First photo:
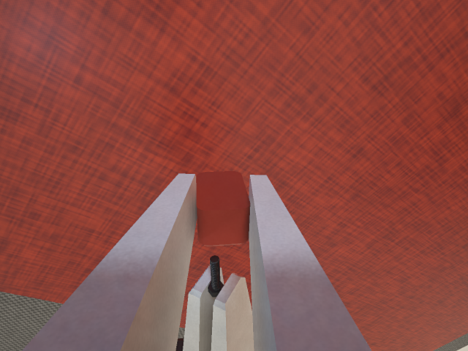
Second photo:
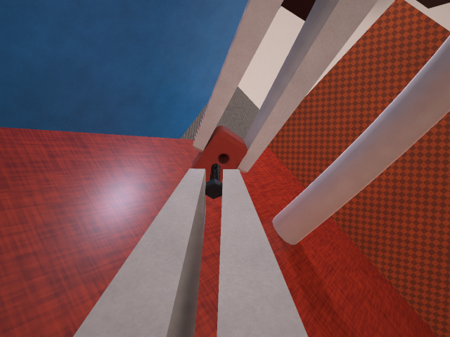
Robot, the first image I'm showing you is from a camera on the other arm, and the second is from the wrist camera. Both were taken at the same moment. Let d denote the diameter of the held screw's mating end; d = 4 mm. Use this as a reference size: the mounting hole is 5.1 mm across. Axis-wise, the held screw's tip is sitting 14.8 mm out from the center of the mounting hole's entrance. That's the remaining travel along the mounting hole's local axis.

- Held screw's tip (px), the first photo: (214, 258)
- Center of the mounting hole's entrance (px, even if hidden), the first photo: (224, 229)
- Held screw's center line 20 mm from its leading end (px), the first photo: (216, 290)
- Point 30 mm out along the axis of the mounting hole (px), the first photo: (224, 288)
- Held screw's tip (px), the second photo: (215, 167)
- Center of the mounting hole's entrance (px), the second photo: (223, 159)
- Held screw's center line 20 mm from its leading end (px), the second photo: (213, 190)
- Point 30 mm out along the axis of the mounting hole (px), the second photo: (226, 182)
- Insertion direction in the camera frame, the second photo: [-0.04, -0.32, 0.95]
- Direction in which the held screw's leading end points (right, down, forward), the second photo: [0.01, -0.43, 0.90]
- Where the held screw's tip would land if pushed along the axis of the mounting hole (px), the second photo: (215, 157)
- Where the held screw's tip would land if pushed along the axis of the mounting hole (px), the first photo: (214, 228)
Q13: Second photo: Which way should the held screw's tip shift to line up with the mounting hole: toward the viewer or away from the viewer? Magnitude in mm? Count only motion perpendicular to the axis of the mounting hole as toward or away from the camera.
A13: Away, 1.3 mm
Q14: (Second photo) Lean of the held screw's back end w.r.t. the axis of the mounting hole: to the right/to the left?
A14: Left
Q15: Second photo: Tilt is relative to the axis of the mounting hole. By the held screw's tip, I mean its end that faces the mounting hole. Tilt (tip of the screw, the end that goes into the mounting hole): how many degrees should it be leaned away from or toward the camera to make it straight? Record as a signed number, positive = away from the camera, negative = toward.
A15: 7°
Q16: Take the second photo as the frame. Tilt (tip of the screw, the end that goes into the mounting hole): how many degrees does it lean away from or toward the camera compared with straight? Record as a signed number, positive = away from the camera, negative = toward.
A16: -7°
